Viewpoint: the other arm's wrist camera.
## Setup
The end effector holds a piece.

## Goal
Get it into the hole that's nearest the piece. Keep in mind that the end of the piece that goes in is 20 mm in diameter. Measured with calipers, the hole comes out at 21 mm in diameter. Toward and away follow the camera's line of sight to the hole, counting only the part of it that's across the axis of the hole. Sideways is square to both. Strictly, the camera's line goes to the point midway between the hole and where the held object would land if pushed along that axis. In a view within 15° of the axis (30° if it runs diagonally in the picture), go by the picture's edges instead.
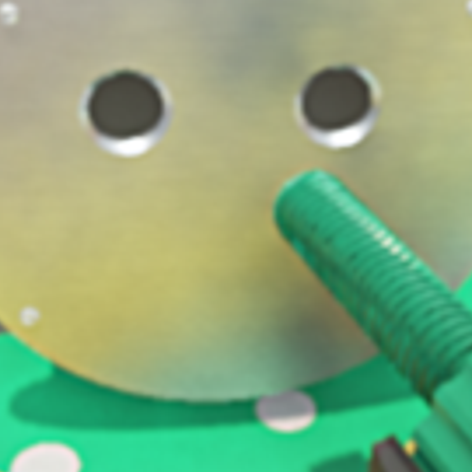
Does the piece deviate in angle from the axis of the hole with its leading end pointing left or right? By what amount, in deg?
left, 13°
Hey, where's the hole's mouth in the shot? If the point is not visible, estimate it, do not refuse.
(338, 105)
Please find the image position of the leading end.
(306, 204)
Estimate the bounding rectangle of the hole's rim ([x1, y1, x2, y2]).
[302, 70, 375, 138]
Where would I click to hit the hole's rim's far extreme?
(351, 134)
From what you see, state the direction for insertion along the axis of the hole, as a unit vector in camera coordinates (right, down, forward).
[-0.19, -0.46, 0.87]
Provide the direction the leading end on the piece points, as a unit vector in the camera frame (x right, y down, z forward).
[-0.42, -0.42, 0.80]
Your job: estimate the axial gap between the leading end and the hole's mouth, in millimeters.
39 mm
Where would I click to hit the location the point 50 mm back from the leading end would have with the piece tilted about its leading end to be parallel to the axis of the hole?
(358, 329)
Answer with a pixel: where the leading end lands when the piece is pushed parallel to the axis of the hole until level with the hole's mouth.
(277, 131)
